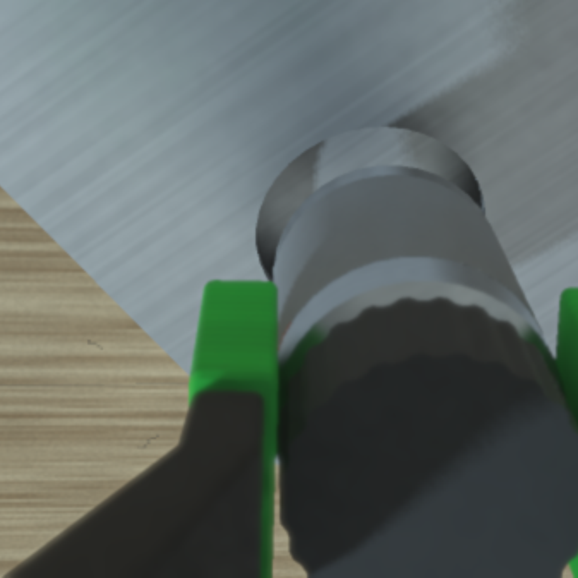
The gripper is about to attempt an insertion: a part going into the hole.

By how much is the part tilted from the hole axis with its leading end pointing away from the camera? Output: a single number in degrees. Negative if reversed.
14
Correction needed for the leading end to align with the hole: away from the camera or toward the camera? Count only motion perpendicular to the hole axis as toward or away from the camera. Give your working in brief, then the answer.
Leading end at (386, 268), hole at (371, 230)
Gap along the axis ≈ 10.6 mm
Pushed straight in, it lands at (371, 223)
Its miss has a component of 6.1 px toward the camera
Scale that way ≈ 6.17 px/mm
Offset = 6.1 / 6.17 = 1.0 mm
Answer: away
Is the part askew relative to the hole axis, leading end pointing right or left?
right
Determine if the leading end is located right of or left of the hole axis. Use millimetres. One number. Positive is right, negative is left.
0.3
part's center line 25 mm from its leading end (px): (404, 354)
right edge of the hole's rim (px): (482, 194)
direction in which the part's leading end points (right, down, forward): [-0.01, -0.21, 0.98]
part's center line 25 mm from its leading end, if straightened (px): (427, 398)
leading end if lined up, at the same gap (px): (385, 275)
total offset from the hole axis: 1.0 mm
